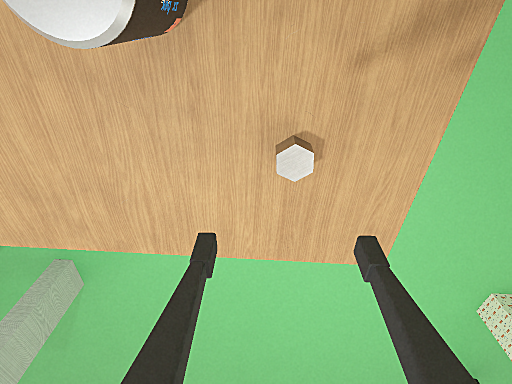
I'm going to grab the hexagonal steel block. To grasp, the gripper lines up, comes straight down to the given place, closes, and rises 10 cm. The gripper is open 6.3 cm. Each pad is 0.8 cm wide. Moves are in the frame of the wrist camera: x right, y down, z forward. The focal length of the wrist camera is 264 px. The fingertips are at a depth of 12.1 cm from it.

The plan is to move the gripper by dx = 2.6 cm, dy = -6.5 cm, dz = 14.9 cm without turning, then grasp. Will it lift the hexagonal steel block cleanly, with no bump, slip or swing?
Yes

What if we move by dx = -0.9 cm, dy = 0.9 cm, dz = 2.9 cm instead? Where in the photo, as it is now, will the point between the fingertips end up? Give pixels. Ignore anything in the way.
[264, 249]

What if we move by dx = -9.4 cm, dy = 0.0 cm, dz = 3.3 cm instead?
[117, 231]
